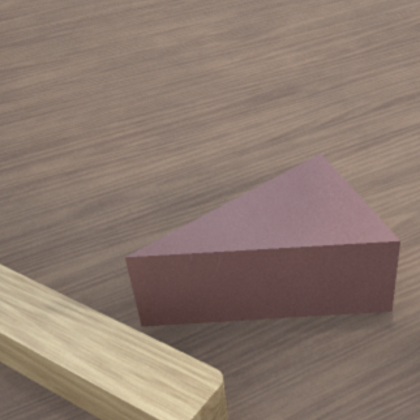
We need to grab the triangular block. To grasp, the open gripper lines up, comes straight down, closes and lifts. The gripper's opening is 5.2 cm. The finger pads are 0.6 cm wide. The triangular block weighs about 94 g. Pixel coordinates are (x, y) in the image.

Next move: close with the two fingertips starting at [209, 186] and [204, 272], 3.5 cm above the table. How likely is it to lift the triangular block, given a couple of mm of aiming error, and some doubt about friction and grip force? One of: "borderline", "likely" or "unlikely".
borderline
